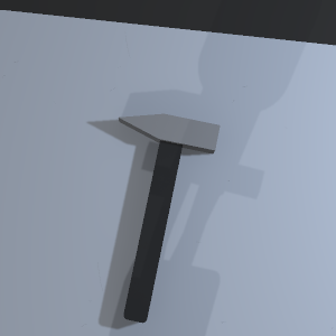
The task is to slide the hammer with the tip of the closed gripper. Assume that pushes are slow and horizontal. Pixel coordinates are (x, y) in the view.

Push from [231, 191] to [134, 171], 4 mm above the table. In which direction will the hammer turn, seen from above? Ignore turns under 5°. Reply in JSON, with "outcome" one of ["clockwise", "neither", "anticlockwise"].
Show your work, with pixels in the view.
In the view, it goes mostly left.
The center of mass is at [174, 141].
The push's line passes below the center of mass.
Pushing left, below the center of mass, turns it clockwise.
Answer: {"outcome": "clockwise"}
